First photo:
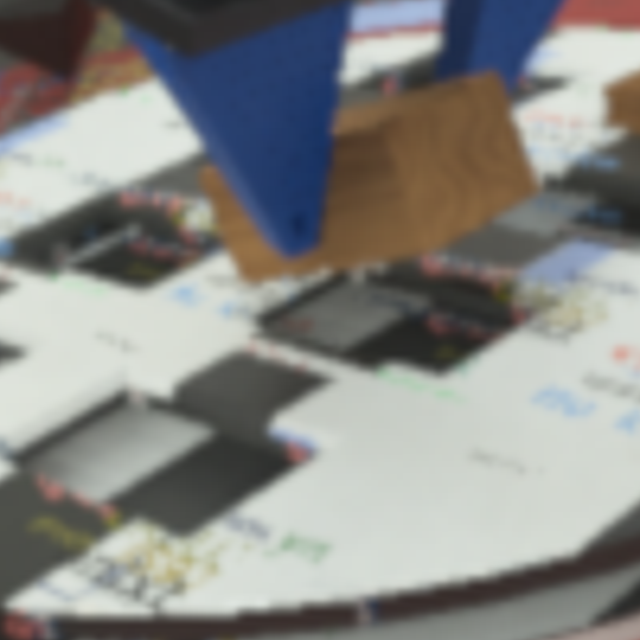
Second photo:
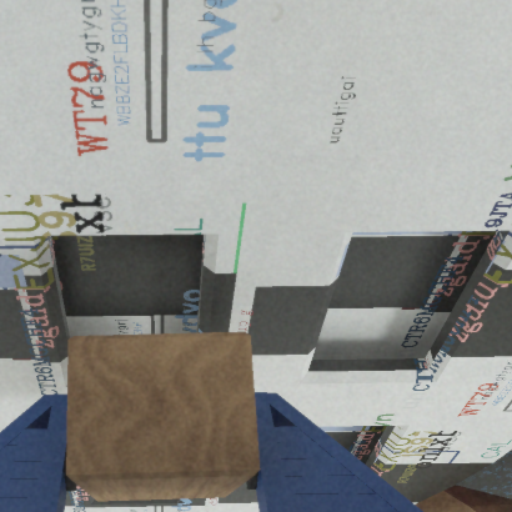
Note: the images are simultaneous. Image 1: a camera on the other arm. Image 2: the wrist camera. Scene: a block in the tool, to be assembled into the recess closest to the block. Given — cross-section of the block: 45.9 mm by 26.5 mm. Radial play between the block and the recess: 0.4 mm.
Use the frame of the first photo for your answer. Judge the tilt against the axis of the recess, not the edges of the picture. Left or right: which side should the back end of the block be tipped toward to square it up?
Right

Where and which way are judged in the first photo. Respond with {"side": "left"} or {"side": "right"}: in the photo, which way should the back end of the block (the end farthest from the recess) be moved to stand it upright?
{"side": "right"}

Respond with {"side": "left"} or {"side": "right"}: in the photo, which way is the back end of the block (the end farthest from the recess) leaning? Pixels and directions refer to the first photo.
{"side": "left"}

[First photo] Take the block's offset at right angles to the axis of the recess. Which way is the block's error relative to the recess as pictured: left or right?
Right

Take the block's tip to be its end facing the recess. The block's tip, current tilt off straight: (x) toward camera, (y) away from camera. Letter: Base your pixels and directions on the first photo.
x

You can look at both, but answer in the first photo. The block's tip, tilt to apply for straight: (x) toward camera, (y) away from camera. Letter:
y

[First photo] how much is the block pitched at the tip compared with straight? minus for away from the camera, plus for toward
+12°

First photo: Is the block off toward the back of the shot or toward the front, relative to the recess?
Toward the front

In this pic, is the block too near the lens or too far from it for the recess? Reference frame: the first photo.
Too near

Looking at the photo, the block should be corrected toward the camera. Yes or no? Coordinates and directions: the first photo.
No
